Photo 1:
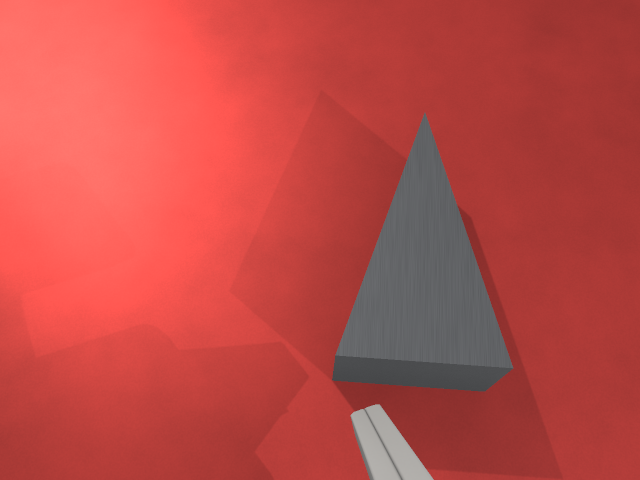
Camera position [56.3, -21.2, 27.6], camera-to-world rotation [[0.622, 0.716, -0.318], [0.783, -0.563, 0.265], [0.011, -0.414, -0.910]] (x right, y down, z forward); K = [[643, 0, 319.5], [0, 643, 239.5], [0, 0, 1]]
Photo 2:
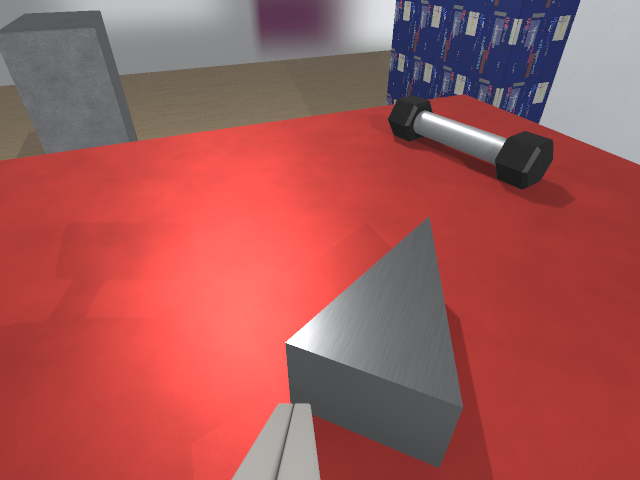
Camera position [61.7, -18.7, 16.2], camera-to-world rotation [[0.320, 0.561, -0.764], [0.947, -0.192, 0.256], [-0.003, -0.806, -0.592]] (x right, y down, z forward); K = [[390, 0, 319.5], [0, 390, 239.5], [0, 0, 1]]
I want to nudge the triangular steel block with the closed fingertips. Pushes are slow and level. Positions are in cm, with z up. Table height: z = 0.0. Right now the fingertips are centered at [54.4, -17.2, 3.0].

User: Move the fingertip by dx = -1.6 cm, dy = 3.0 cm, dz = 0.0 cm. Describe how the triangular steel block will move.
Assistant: It slides along with almost no turn.

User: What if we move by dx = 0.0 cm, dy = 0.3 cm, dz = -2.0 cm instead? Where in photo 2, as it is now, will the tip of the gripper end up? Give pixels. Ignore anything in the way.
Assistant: [303, 444]

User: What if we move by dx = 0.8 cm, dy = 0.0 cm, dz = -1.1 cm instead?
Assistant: [301, 456]

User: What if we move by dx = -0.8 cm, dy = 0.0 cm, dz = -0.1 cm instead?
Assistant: [288, 399]

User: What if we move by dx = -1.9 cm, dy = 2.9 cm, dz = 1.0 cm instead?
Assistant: [352, 338]
